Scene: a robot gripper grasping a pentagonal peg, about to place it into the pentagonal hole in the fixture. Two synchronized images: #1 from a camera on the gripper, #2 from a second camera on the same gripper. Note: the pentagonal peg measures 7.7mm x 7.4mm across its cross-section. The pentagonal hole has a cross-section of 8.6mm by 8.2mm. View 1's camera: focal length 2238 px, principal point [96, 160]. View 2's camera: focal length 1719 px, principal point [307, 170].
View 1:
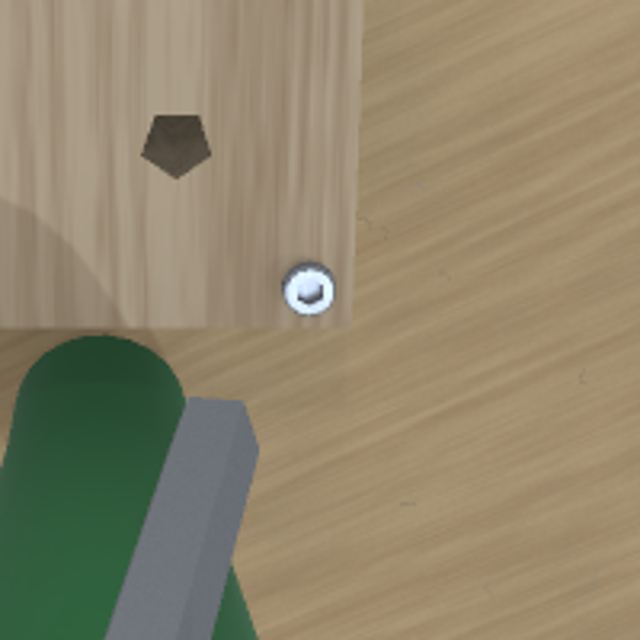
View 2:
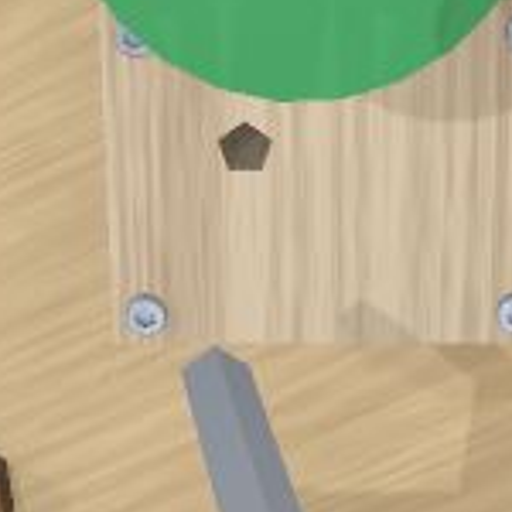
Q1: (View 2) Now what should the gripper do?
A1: Tilt the pentagonal peg's tail end 10.5° left, pivoting on its leading end. Move the pentagonal peg 0.6 mm right and 0.8 mm closer to the camera. Then slide it straight in.
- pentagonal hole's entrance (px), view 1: [176, 144]
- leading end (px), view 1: [216, 431]
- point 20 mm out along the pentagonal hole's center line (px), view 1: [182, 201]
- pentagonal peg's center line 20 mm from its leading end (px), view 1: [182, 543]
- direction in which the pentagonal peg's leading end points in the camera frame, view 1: [0.18, -0.32, 0.93]
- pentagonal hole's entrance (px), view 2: [245, 148]
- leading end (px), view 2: [214, 377]
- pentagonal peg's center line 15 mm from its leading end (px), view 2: [233, 438]
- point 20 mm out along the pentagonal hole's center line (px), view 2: [240, 191]
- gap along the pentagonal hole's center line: 79.7 mm
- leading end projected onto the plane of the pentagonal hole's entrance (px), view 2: [240, 152]
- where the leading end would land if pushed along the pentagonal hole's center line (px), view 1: [182, 139]
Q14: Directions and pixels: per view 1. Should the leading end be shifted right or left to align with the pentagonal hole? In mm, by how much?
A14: 0.8 mm left
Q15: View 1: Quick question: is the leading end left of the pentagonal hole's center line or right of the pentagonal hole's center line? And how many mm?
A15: 0.8 mm right
